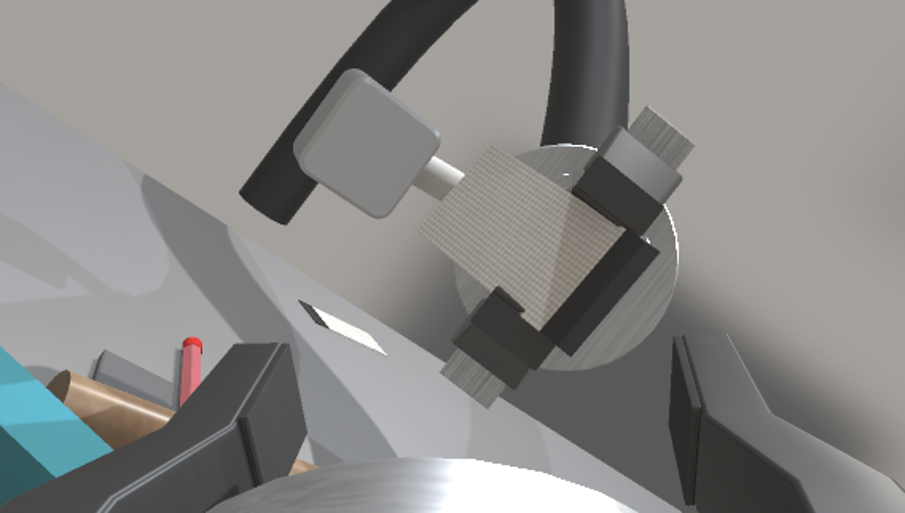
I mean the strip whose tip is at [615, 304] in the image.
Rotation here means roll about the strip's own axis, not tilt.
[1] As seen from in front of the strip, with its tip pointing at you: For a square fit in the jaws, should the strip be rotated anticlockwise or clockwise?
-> Anticlockwise

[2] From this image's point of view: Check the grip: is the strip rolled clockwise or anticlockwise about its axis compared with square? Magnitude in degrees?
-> Clockwise, 7.0°
